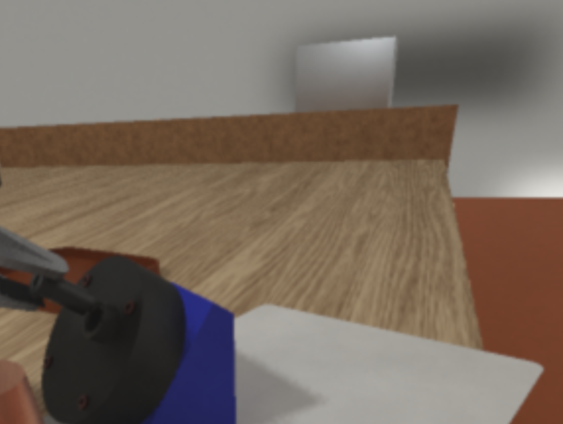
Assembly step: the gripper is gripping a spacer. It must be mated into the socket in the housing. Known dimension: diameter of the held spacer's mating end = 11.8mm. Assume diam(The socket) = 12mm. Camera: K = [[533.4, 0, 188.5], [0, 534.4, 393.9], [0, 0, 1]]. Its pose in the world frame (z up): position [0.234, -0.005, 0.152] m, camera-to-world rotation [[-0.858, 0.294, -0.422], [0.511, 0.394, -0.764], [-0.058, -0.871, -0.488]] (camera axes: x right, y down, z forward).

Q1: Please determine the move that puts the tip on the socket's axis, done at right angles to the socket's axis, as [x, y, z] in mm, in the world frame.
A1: [2.6, 7.3, -3.6]

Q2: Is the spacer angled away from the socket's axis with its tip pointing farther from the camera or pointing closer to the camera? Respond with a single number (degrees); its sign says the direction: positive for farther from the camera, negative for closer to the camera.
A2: -4

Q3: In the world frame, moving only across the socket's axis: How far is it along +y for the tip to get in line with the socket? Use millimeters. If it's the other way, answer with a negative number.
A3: 7.3

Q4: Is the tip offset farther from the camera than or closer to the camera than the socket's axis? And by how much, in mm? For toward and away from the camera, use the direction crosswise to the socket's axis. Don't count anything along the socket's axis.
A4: 6.8 mm farther

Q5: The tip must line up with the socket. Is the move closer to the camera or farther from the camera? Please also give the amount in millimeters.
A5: 6.8 mm closer

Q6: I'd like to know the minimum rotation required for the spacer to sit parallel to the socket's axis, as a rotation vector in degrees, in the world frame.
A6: [-2, 1, 3]

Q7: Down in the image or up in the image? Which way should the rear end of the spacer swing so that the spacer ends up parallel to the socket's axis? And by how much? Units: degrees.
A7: 1° down

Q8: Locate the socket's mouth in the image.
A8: [92, 319]

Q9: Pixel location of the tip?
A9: [86, 304]

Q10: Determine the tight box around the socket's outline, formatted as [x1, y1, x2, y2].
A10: [85, 306, 100, 331]

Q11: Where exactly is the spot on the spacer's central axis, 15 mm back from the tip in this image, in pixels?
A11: [58, 290]

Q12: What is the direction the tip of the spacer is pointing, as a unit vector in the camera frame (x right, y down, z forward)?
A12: [0.75, 0.31, 0.58]

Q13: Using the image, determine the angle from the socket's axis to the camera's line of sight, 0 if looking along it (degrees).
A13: 63

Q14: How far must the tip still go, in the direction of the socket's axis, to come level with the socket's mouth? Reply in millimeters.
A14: 2.5 mm

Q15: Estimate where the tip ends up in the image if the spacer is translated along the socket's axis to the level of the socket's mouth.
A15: [91, 306]
